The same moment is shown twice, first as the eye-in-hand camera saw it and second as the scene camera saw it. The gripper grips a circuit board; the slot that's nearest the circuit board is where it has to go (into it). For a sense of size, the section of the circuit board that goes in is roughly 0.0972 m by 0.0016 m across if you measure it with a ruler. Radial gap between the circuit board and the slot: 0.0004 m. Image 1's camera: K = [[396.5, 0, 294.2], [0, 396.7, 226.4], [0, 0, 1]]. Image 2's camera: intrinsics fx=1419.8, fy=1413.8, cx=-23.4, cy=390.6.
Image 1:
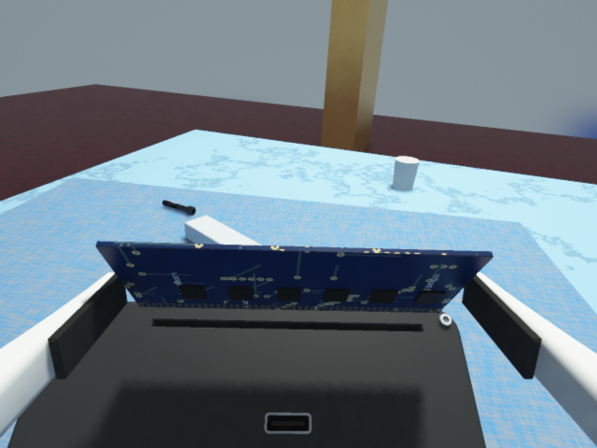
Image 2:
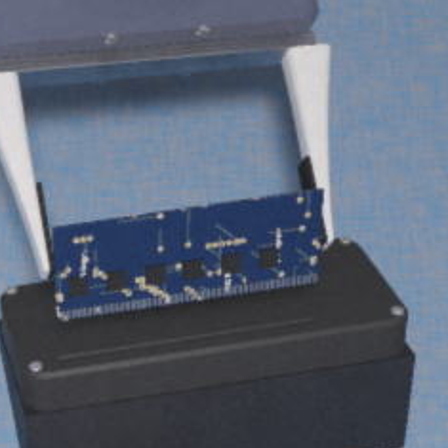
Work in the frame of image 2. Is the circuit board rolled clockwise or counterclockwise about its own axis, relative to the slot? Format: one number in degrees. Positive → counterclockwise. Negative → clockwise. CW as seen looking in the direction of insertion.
0
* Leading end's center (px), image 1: (291, 307)
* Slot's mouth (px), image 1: (289, 325)
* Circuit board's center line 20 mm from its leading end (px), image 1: (294, 281)
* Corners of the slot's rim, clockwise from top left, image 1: (157, 319), (416, 324), (417, 331), (156, 326)
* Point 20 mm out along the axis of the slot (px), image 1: (291, 304)
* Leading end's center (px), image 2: (187, 300)
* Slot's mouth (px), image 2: (188, 339)
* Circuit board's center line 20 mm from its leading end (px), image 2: (188, 253)
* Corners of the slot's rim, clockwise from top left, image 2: (63, 357), (309, 319), (311, 322), (64, 360)
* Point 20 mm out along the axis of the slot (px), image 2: (188, 294)
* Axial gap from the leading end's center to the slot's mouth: 17.3 mm
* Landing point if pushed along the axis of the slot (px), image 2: (187, 339)
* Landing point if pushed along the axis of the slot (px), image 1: (289, 325)
